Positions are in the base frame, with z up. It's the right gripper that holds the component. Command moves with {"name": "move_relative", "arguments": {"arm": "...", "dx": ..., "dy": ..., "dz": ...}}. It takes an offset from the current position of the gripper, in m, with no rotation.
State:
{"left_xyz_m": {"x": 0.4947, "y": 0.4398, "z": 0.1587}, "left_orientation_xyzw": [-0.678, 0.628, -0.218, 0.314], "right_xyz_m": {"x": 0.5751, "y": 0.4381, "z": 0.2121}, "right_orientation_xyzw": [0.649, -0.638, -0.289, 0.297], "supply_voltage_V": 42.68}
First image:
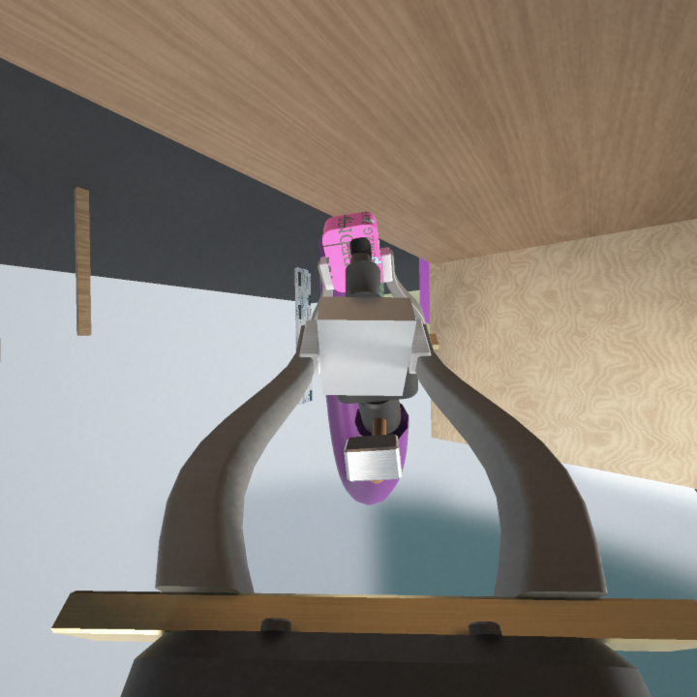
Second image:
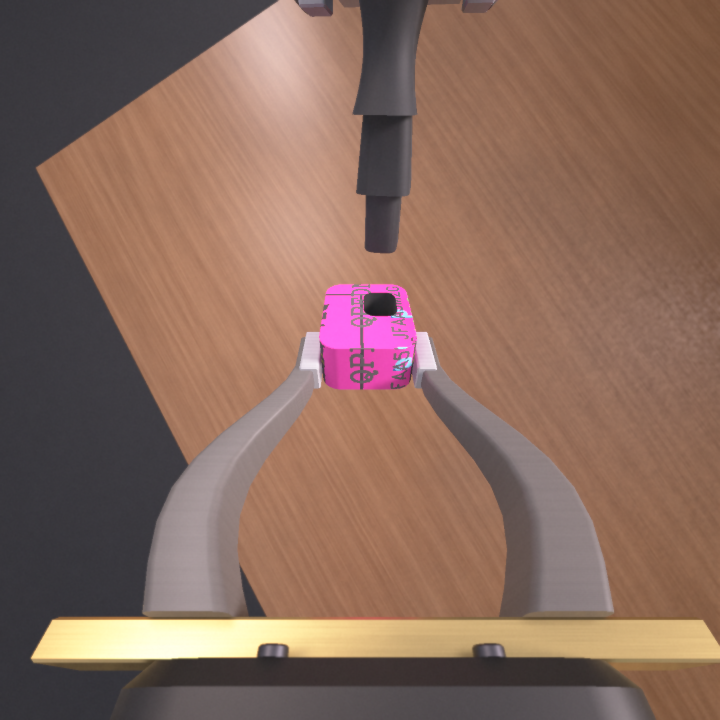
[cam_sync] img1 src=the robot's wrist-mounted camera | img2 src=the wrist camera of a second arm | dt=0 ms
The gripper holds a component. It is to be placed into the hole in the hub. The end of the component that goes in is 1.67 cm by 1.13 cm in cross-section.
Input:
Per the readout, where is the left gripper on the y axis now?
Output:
0.4398

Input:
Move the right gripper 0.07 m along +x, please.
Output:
{"name": "move_relative", "arguments": {"arm": "right", "dx": 0.0700, "dy": 0.0000, "dz": 0.0000}}
